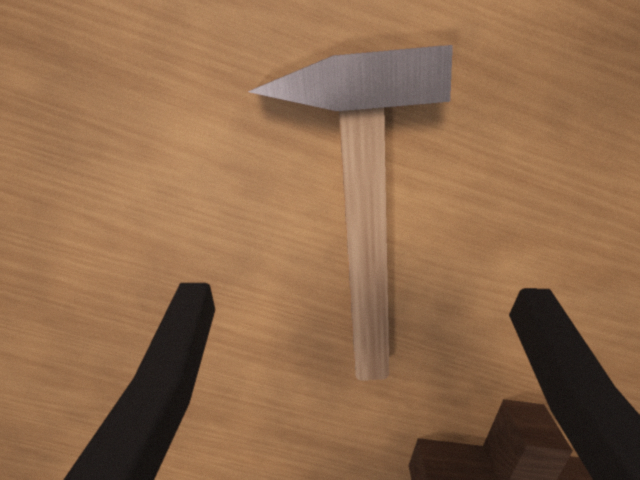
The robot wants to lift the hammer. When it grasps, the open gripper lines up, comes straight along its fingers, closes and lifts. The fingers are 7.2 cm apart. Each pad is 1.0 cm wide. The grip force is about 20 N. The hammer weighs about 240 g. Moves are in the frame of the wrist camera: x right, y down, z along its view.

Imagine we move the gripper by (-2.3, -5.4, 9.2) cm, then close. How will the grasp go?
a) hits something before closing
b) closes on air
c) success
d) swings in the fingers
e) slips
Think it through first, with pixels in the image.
Open fingertips: (213, 153) and (370, 155)
Their height above the table: 0.7 cm
Way in: a finger hits the hammer at (385, 177).
Answer: a

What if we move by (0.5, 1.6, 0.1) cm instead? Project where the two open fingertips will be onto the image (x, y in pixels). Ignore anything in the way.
(235, 363) and (532, 368)

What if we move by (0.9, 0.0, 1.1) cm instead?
(257, 292) and (530, 297)

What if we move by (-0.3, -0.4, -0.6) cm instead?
(194, 284) and (512, 289)

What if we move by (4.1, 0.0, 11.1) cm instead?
(349, 267) and (492, 269)
